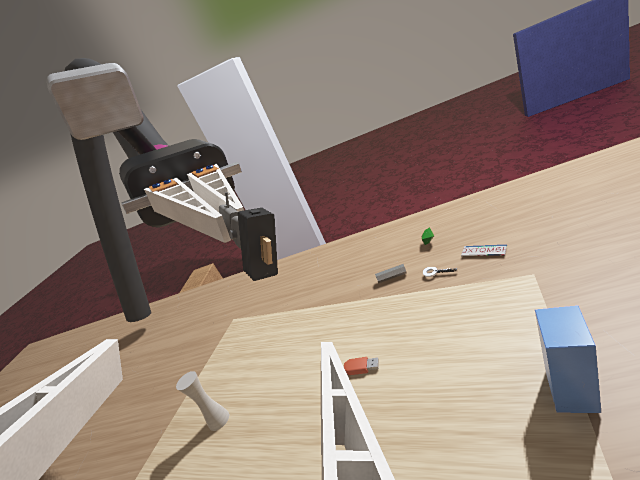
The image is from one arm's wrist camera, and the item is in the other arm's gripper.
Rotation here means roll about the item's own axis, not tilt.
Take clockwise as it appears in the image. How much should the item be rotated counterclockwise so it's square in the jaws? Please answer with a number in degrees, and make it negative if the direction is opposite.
13
